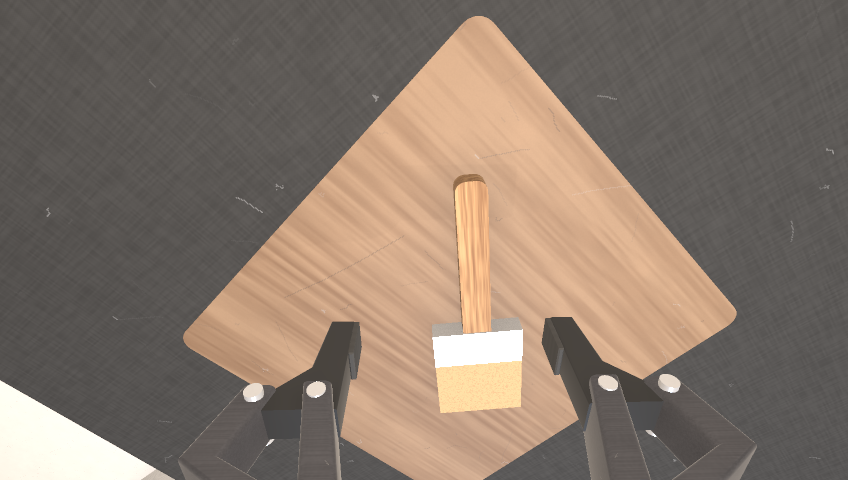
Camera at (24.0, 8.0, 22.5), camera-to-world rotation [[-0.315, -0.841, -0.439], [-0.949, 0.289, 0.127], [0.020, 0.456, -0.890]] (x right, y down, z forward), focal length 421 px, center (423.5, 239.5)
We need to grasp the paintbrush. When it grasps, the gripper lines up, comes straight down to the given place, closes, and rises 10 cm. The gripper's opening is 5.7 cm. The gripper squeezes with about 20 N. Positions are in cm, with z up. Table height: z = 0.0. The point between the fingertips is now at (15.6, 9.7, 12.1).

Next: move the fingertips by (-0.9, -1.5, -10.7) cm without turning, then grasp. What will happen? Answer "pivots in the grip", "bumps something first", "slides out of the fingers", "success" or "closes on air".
closes on air

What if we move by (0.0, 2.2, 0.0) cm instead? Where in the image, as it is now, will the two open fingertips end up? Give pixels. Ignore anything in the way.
(297, 351) and (476, 348)

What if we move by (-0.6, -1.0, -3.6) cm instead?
(399, 279) and (545, 276)

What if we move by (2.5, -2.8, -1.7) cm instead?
(419, 216) and (600, 213)

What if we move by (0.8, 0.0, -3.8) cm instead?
(363, 252) and (512, 250)

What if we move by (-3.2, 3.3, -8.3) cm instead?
(344, 292) and (452, 290)

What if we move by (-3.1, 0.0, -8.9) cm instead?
(401, 267) and (508, 265)

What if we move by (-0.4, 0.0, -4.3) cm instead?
(376, 272) and (516, 269)

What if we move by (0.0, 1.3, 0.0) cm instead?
(323, 344) and (503, 340)
